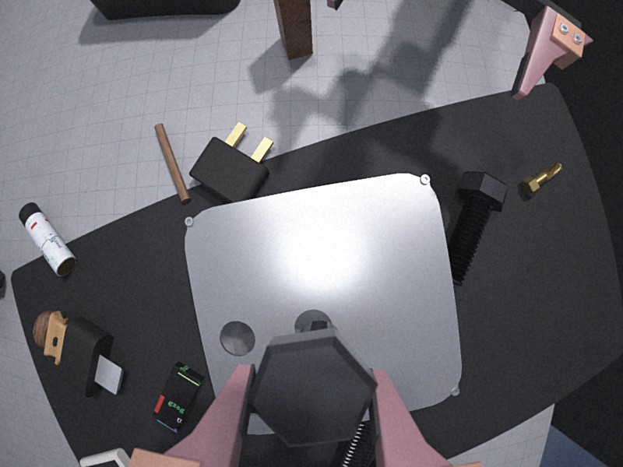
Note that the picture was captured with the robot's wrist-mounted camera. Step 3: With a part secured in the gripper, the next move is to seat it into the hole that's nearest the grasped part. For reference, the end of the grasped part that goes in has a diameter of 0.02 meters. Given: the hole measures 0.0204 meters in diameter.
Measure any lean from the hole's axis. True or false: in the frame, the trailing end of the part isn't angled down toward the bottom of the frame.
True
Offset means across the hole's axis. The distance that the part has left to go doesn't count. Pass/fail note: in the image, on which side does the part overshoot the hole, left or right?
Right
